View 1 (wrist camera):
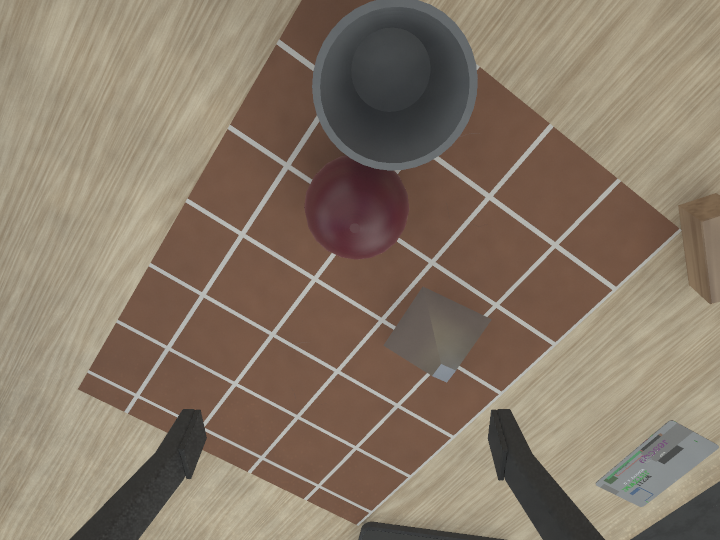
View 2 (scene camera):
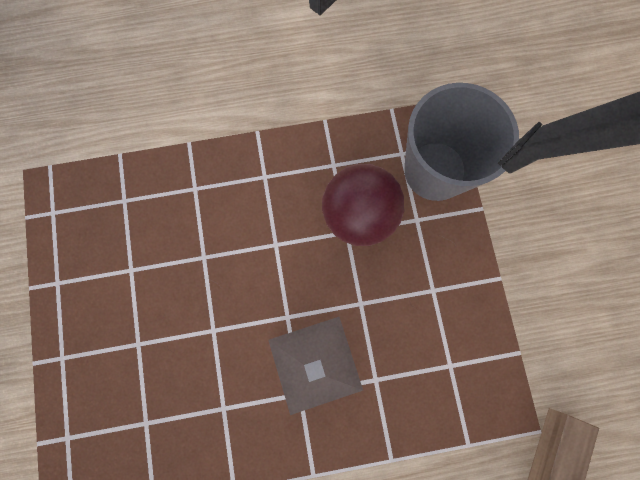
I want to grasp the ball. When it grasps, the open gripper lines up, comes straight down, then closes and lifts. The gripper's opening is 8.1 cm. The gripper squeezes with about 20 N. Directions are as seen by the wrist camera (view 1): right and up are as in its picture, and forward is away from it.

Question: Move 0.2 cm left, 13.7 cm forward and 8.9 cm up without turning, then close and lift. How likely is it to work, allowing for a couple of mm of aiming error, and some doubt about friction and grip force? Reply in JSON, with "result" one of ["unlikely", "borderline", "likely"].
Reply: {"result": "borderline"}

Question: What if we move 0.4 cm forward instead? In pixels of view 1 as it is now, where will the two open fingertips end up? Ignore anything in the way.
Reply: [207, 419] and [486, 420]

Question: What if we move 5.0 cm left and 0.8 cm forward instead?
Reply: [47, 415] and [313, 415]

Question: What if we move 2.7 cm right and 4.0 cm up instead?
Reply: [296, 283] and [583, 281]

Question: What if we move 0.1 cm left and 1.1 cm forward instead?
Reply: [212, 412] and [477, 412]

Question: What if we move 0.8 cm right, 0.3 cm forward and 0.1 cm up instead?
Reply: [236, 416] and [515, 416]

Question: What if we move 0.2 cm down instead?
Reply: [204, 428] and [489, 429]

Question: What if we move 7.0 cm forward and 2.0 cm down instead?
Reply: [253, 422] and [447, 422]
